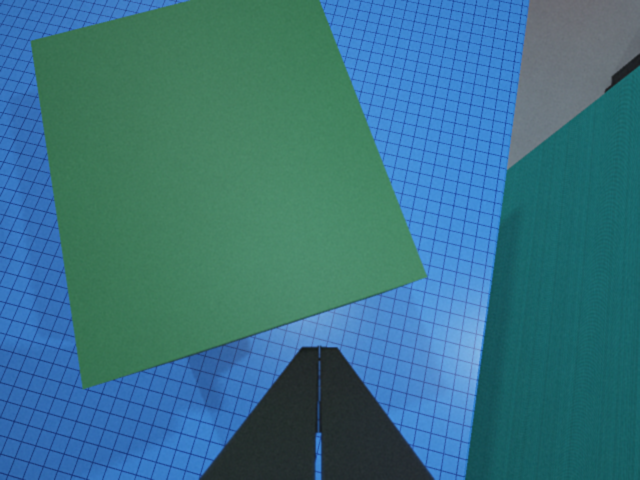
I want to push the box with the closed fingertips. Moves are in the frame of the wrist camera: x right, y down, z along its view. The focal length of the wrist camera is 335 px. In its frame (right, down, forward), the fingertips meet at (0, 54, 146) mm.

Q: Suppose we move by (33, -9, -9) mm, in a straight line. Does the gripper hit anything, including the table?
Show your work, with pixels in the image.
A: Path of the gripper's tip: (319, 364) to (400, 350)
Height above the table: 66 mm to 76 mm
Nothing is in the way.
Answer: No
